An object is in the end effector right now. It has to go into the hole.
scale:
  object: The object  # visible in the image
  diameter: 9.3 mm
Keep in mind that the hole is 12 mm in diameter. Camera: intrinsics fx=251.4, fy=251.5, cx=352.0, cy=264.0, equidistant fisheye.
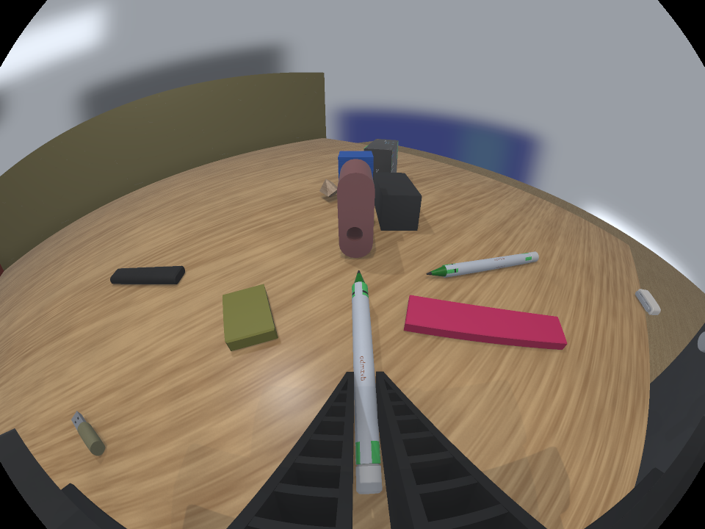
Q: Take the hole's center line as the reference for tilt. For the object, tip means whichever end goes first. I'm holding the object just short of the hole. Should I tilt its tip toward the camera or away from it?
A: Away from the camera.

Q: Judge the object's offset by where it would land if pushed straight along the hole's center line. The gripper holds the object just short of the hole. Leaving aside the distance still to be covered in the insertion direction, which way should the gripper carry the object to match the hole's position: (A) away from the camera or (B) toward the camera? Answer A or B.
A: B

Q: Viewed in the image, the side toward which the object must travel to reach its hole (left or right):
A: Left
